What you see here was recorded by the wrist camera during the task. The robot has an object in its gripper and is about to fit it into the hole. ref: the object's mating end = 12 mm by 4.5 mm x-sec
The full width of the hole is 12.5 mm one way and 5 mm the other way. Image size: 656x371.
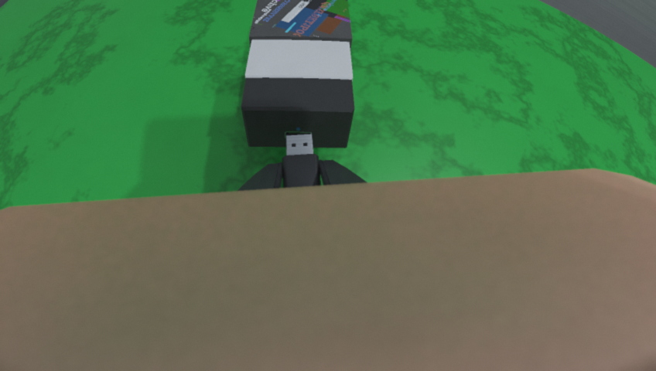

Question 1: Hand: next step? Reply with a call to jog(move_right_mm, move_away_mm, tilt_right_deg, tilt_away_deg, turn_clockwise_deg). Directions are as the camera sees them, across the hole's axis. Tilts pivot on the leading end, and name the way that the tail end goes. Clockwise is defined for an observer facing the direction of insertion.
jog(-0.4, 7.9, -4, -2, 2)
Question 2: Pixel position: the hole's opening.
[298, 135]
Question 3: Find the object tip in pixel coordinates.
[299, 137]
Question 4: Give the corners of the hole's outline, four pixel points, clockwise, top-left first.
[285, 132], [311, 132], [310, 138], [285, 138]
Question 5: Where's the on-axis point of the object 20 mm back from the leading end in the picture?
[301, 174]
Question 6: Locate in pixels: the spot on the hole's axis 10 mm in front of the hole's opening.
[297, 151]
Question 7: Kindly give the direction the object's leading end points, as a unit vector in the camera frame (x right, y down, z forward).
[-0.09, -0.89, 0.45]
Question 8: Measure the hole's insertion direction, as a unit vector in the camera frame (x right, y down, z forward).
[-0.03, -0.88, 0.48]
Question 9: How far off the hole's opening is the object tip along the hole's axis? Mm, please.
7.2 mm
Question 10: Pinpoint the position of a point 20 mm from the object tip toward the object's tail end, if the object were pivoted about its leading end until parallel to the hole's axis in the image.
[298, 174]
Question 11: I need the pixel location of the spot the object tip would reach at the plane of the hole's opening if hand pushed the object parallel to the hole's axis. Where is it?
[299, 125]
